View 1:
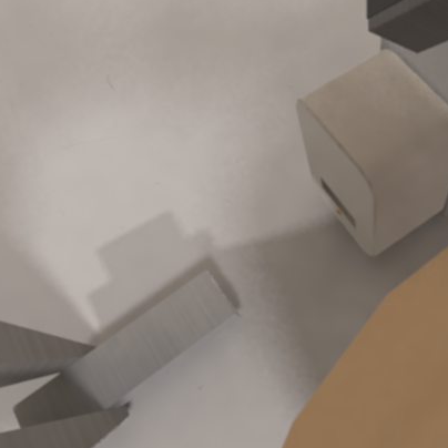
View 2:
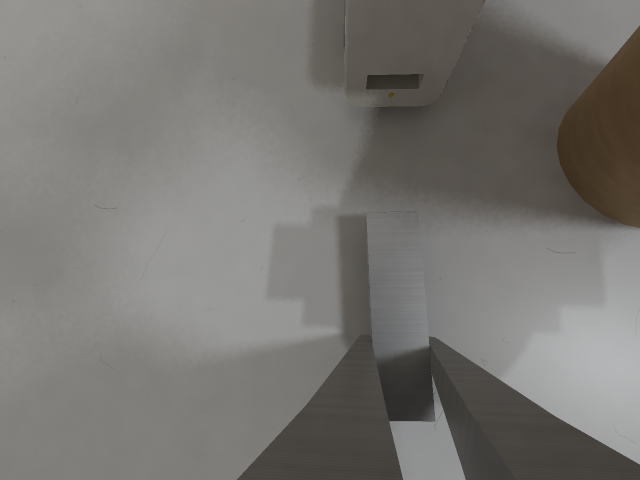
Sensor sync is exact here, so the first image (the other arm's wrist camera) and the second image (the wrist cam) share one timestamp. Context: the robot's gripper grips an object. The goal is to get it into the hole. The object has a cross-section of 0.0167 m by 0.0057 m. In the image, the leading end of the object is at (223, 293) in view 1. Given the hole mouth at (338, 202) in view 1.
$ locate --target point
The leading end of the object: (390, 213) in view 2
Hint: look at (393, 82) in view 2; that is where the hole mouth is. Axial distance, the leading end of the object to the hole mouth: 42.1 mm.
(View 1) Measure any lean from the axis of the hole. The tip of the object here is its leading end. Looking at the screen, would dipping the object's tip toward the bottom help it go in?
Yes
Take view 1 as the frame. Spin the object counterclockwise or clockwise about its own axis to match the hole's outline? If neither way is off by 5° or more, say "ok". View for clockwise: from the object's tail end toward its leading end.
ok
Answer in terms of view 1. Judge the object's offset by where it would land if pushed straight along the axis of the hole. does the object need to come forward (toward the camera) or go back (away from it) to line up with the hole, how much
forward, 9.7 mm
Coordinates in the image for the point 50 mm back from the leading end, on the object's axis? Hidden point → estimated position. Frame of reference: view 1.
(71, 404)
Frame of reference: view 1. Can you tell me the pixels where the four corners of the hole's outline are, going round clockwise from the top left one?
(320, 176), (355, 220), (356, 229), (322, 187)
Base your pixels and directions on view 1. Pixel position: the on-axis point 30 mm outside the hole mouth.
(251, 259)
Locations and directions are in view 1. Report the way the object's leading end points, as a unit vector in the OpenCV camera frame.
[0.79, -0.58, 0.21]
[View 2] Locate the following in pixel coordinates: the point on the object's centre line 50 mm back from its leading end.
(400, 373)
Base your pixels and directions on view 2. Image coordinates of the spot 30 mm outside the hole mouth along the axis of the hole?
(396, 166)
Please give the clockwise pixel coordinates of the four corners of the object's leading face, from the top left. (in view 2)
(366, 212), (418, 210), (414, 215), (364, 217)
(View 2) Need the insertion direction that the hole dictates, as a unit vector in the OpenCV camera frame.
[0.03, -0.97, 0.22]
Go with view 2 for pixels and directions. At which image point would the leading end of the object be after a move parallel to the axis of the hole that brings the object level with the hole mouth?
(388, 102)
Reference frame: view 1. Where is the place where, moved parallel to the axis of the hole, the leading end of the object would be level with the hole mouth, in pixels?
(339, 216)
